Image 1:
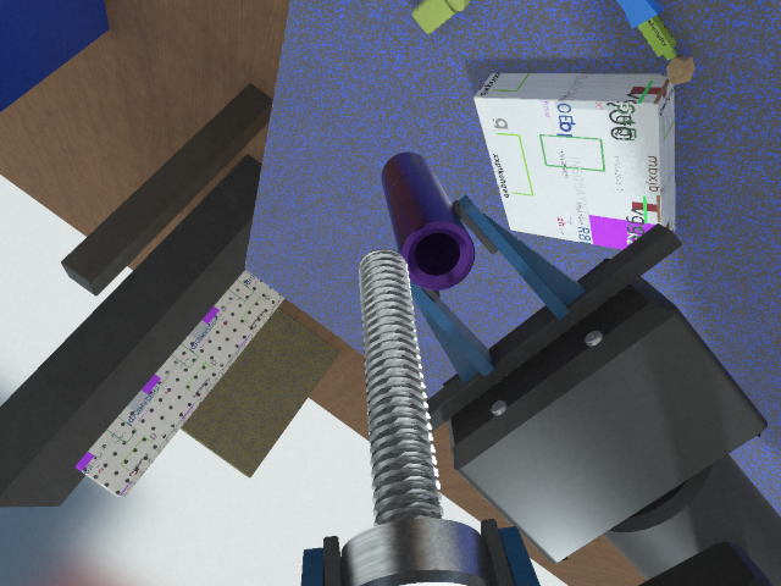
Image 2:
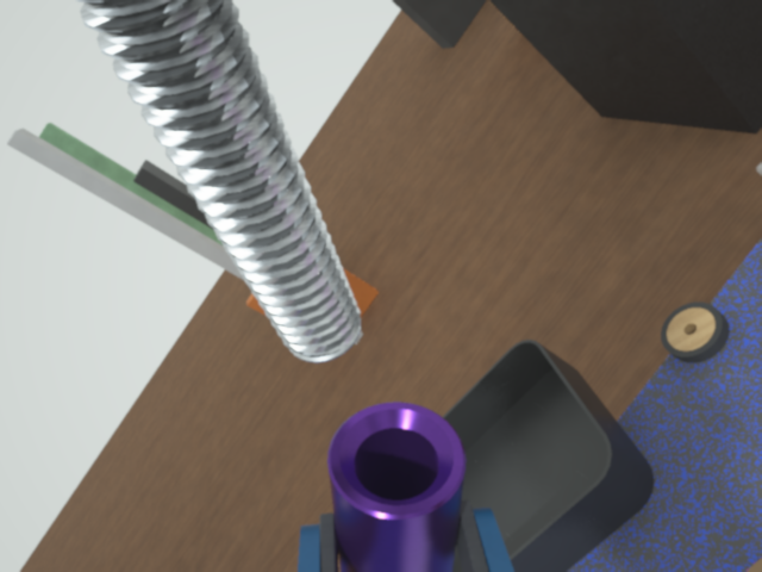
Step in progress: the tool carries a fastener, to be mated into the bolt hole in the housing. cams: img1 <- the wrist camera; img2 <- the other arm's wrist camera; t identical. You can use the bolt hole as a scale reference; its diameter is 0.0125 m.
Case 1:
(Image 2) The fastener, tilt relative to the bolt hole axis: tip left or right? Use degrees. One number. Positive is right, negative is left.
11
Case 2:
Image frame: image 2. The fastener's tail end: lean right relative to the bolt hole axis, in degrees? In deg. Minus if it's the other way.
-11
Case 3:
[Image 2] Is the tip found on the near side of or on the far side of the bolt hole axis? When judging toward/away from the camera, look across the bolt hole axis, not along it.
far side
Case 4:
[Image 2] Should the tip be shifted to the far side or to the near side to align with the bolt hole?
near side
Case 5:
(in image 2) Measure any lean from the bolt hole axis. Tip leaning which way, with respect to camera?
Away from the camera.
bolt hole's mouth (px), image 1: (438, 257)
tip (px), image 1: (382, 266)
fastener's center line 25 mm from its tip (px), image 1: (390, 344)
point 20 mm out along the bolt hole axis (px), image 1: (451, 289)
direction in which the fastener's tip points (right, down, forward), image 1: [-0.08, -0.69, 0.72]
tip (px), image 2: (323, 329)
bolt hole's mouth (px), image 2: (396, 453)
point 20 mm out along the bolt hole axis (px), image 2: (396, 354)
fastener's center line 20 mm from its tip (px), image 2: (278, 240)
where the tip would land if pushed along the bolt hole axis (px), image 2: (329, 390)
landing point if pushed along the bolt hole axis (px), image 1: (379, 246)
